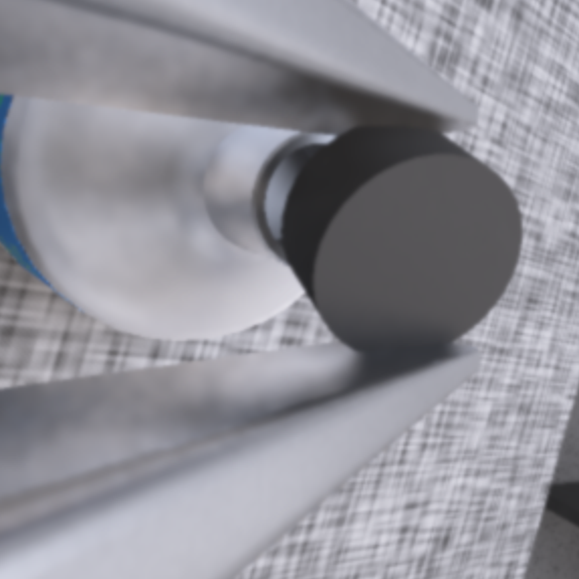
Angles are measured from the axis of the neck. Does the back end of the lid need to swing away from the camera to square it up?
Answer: Yes
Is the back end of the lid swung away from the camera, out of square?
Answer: No
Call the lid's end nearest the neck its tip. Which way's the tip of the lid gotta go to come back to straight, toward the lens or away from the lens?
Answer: Toward
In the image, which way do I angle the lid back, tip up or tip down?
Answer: Tip down
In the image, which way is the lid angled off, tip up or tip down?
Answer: Tip up
